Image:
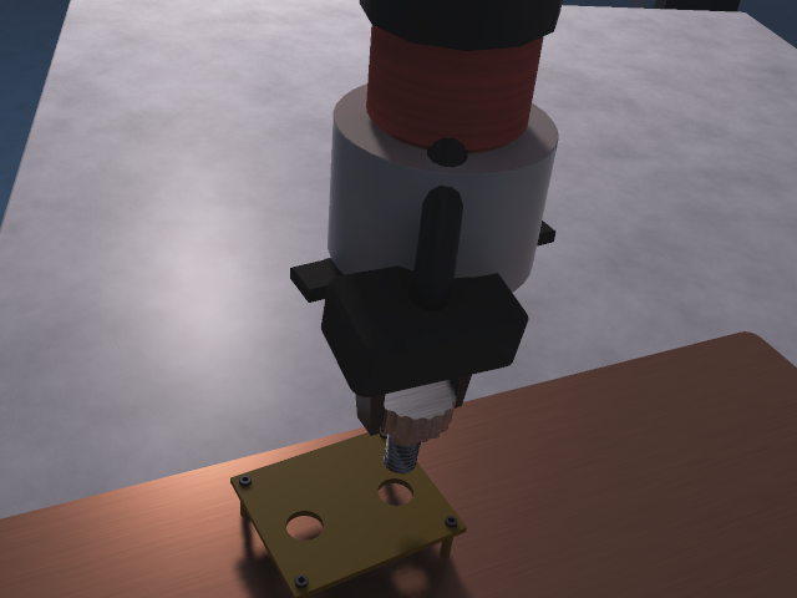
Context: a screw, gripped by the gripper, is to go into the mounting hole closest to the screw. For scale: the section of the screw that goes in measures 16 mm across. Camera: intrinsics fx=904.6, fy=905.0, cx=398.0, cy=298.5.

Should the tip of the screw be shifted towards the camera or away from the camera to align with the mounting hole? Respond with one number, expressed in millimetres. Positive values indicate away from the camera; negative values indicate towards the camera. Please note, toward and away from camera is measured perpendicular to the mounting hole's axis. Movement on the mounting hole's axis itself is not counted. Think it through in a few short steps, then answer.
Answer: Leading end at (399, 462), mounting hole at (395, 491)
Gap along the axis ≈ 21.4 mm
Pushed straight in, it lands at (395, 493)
Its miss has a component of 1.7 px towards the camera
Scale that way ≈ 1.55 px/mm
Offset = 1.7 / 1.55 = 1.1 mm
So: 1.1
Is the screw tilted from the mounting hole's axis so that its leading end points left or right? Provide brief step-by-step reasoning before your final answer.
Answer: Leading end at (399, 462)
30 mm back along its center line: (408, 416)
If it were straight, that would be at (406, 416)
The difference has a component of 2.6 px right
At about 2.21 px/mm, that's 2.6 / 2.21 = 1.2 mm
Its top leans asin(1.2 / 30) = 2° that way, so its leading end points left
So: left
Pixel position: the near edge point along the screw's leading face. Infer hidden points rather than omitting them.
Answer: (398, 473)
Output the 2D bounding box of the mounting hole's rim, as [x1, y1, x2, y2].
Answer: [378, 478, 413, 505]
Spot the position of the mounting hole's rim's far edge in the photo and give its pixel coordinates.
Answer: (397, 478)
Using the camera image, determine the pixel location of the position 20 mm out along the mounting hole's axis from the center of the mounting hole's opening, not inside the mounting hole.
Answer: (399, 463)
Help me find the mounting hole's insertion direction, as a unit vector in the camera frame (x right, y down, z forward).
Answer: [-0.10, 0.81, 0.58]
